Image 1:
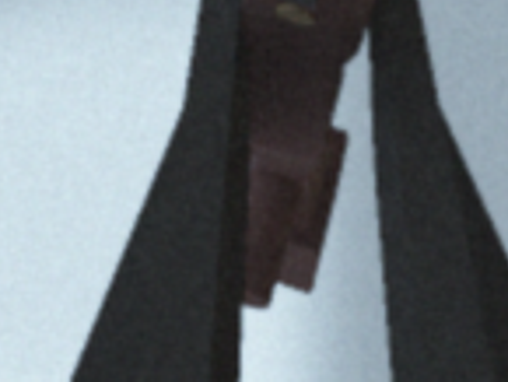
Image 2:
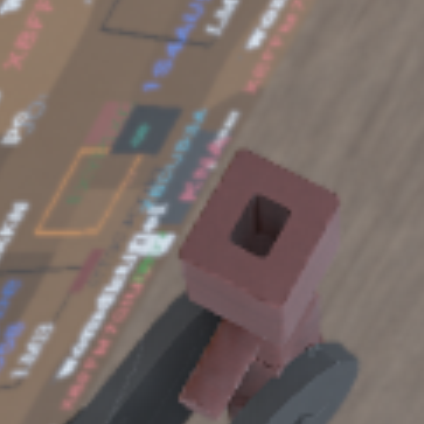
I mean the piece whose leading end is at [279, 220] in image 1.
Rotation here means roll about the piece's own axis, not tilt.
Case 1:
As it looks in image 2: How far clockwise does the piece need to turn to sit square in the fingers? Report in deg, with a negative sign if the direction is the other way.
17
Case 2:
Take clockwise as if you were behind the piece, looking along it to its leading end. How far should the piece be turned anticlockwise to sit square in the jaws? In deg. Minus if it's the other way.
17
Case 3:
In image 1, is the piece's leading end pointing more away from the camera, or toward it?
Away
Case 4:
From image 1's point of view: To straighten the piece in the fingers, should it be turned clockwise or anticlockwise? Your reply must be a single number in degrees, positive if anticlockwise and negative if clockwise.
17
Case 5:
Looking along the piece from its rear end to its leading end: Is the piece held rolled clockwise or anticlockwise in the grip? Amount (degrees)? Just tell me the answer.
17° clockwise
